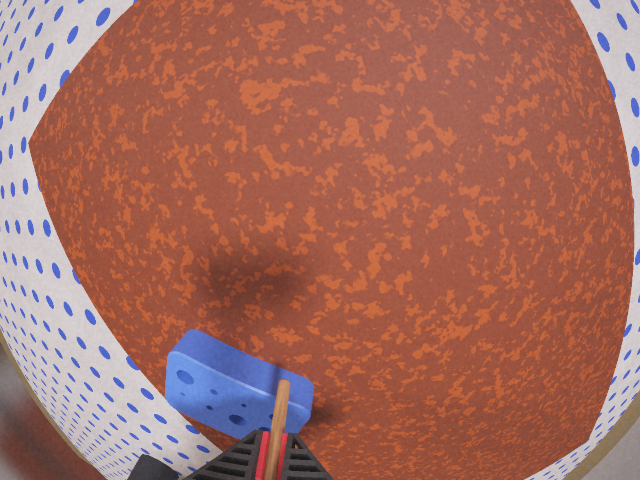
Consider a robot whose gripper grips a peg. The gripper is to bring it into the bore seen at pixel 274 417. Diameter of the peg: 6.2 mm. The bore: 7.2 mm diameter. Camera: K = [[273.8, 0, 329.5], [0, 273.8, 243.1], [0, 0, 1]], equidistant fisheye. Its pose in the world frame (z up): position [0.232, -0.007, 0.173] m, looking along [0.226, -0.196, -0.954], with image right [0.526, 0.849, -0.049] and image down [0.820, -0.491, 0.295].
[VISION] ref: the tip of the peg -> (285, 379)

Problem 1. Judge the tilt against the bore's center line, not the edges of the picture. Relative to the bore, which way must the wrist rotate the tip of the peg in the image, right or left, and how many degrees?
Right, 4 degrees
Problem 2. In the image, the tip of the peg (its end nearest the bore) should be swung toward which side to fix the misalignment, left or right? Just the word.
right
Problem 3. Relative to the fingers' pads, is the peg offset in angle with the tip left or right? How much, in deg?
0°
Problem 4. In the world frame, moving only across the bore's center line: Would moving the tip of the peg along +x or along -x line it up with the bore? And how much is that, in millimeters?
+x, 26.1 mm
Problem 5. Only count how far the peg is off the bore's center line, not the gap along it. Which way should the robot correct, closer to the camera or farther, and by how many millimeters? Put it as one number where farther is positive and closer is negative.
+38.7 mm
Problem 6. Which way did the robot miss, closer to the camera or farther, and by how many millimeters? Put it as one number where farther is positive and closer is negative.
-38.7 mm
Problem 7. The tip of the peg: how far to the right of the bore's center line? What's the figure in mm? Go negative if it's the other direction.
0.4
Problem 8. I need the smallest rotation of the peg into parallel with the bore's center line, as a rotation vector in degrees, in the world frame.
[-1, -7, 0]
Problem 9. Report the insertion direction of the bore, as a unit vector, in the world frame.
[0.00, 0.00, -1.00]
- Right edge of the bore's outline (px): (280, 419)
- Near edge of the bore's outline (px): (275, 414)
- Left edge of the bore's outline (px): (268, 415)
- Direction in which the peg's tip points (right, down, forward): [0.00, -0.39, 0.92]
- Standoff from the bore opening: 1.1 mm
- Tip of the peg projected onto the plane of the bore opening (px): (285, 378)
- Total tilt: 7°
